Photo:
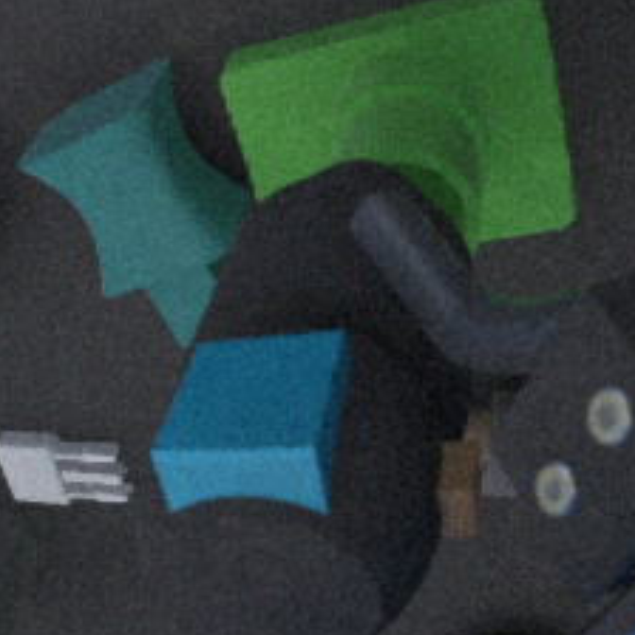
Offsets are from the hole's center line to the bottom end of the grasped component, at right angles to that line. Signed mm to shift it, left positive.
-6.3 mm
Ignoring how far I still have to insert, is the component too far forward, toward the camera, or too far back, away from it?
It's too far forward.
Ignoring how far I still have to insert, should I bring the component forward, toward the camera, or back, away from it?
I should bring it back.
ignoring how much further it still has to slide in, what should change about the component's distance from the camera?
make it farther
